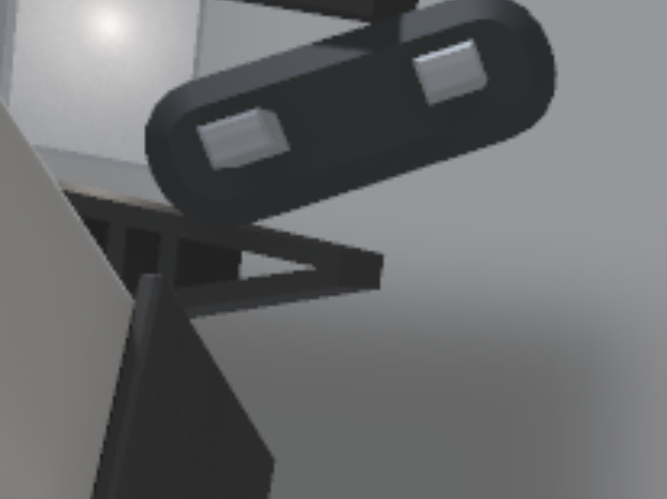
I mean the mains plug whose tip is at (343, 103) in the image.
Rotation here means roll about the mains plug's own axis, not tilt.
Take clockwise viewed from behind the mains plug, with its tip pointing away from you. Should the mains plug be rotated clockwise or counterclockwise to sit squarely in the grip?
counterclockwise
